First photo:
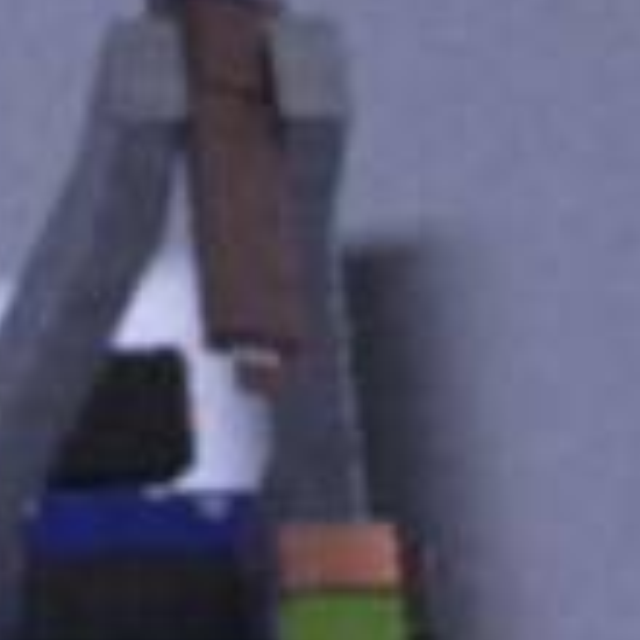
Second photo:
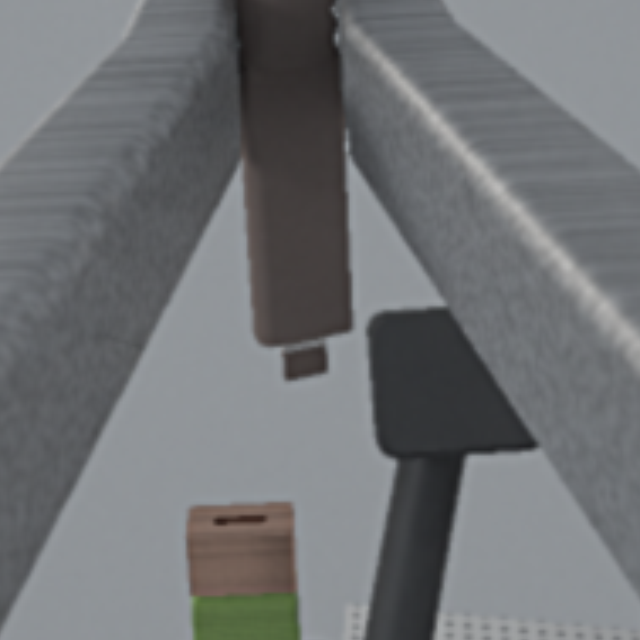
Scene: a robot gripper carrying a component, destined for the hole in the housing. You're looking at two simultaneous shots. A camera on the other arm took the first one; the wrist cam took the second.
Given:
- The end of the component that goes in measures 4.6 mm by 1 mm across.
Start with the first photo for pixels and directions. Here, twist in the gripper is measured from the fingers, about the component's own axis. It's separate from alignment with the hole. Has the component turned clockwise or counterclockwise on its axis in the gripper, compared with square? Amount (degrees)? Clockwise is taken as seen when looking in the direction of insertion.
Can't tell exactly from this view: somewhere between 12° counterclockwise and 44° counterclockwise. I'd look again from closer, or from another side.
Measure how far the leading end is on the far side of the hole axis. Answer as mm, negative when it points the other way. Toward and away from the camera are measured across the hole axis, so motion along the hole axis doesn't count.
-9
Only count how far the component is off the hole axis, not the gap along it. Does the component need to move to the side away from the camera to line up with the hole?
Yes
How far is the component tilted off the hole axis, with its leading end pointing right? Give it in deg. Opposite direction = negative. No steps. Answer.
2
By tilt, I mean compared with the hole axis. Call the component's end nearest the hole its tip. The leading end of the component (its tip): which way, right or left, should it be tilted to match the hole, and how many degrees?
Left, 2°
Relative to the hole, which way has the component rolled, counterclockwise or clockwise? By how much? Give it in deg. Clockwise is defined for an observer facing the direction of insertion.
Can't tell exactly from this view: probably between 4° counterclockwise and 36° counterclockwise. I'd look again from closer, or from another side.
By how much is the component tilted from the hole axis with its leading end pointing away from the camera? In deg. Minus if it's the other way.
-8
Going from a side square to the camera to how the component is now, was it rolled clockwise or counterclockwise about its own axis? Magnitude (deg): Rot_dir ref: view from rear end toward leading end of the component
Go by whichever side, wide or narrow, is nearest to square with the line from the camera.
Unclear from this view: probably between 6° counterclockwise and 61° counterclockwise. A closer look or another angle would help.
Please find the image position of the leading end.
[258, 392]
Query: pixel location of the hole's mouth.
[329, 535]
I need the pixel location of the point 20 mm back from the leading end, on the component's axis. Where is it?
[238, 221]
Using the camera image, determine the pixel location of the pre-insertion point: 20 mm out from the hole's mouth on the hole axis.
[311, 346]
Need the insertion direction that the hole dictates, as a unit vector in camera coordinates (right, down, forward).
[0.03, 0.94, -0.33]
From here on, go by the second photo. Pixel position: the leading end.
[305, 375]
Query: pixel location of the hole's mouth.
[240, 520]
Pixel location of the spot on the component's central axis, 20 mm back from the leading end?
[295, 194]
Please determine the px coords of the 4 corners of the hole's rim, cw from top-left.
[213, 517], [267, 514], [267, 522], [213, 525]
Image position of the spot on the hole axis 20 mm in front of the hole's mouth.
[227, 329]
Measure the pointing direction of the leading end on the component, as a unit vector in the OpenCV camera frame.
[0.06, 0.93, 0.36]
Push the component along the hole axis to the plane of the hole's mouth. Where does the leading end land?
[311, 483]
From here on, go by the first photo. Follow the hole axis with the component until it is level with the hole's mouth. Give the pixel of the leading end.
[269, 510]
